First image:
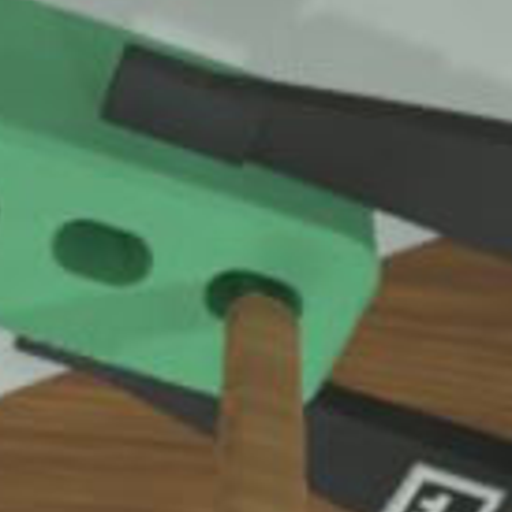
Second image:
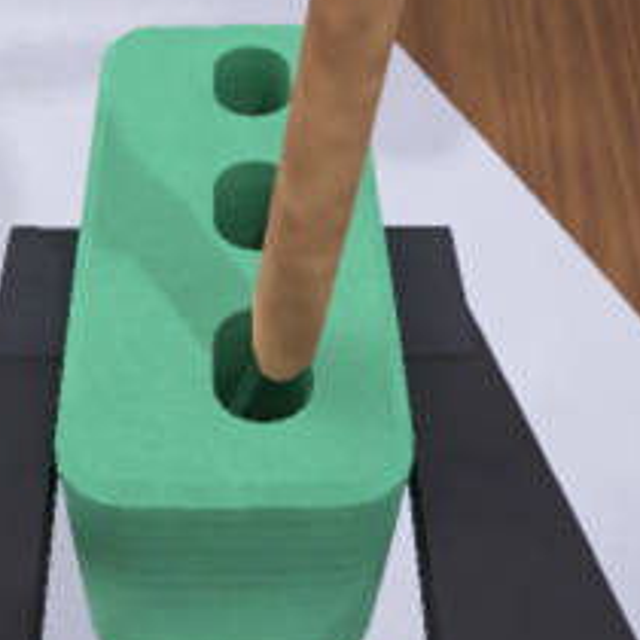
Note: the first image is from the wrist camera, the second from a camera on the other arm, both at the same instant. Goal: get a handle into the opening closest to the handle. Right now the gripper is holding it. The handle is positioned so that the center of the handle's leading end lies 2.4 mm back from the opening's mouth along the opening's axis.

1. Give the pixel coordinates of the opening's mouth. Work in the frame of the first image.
(253, 301)

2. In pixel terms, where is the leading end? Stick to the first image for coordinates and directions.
(263, 307)

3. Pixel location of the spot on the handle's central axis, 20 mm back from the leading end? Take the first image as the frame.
(262, 387)

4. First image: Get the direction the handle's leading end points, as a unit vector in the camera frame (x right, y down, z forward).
[0.03, -0.57, 0.82]

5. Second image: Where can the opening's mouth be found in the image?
(262, 363)

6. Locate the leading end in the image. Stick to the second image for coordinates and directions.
(277, 354)

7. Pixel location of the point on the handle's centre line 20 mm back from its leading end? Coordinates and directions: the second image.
(312, 200)

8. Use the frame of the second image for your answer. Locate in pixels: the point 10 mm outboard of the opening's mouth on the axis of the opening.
(265, 296)

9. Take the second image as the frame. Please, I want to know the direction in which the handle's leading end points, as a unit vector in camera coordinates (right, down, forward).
[-0.11, 0.81, 0.57]

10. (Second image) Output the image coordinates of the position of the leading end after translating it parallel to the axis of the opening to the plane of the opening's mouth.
(276, 370)

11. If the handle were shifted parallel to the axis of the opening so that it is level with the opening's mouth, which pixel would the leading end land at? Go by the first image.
(263, 296)

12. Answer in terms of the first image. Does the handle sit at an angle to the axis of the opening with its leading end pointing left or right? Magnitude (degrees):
0°

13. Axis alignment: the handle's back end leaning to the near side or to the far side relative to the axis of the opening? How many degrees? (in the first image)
7° to the near side

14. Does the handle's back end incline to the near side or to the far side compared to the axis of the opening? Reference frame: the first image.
Near side

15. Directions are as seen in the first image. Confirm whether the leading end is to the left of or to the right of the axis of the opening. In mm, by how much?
1 mm right

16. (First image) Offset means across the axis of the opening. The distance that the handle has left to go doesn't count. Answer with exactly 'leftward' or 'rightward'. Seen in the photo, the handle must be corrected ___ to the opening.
leftward

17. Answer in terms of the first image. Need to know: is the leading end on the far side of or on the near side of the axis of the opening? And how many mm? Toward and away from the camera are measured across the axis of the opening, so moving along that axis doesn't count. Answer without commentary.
1 mm to the near side

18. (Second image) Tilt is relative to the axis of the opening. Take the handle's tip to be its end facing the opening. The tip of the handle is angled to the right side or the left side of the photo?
It is angled to the left side.
